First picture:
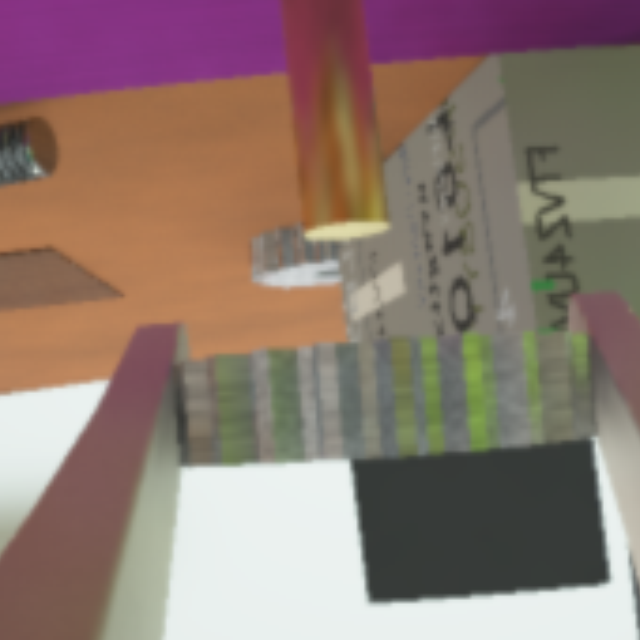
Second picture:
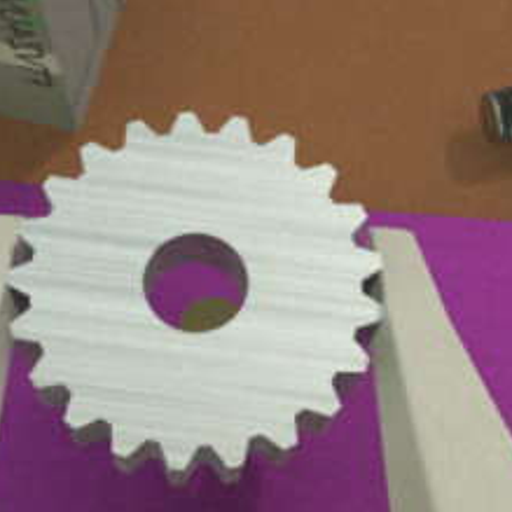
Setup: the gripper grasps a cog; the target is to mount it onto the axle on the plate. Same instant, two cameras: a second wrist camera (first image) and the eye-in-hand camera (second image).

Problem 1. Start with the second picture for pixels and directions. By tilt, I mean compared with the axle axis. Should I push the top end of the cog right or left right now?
Left
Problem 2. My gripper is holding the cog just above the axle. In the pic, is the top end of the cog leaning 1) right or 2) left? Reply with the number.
1
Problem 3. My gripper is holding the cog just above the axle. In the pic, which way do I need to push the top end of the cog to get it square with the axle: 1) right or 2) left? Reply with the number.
2
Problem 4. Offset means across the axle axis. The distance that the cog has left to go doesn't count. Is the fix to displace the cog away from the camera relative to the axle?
Yes
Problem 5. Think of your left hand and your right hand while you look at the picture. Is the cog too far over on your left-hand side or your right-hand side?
It's too far over on the left-hand side.
